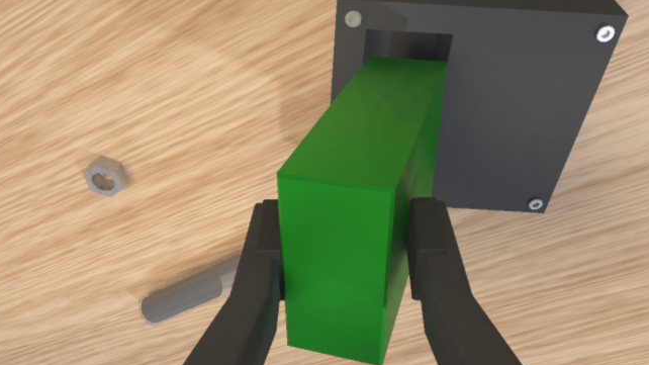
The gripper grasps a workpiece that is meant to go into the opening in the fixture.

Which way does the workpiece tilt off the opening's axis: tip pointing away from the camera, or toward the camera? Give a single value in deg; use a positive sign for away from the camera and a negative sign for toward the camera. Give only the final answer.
+11.8
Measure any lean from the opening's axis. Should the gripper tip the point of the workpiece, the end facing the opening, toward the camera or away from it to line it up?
Toward the camera
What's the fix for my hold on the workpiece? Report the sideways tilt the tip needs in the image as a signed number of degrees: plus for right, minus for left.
-13.0°
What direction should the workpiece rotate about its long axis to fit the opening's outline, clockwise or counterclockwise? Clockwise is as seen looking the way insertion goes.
Clockwise
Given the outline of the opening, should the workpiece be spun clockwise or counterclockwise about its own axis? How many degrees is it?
Clockwise, 4.7°
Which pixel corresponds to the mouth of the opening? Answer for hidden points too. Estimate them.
(398, 103)
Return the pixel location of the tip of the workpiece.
(402, 131)
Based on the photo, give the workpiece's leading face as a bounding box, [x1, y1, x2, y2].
[366, 57, 444, 197]
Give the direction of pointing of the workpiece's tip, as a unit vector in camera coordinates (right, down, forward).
[0.30, -0.55, 0.78]
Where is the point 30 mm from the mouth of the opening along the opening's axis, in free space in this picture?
(404, 153)
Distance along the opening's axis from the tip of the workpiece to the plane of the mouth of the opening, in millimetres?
17.5 mm
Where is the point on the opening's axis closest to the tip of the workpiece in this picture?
(401, 131)
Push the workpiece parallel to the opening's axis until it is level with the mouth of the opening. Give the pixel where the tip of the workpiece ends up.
(399, 103)
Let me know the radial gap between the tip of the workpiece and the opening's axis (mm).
0.2 mm
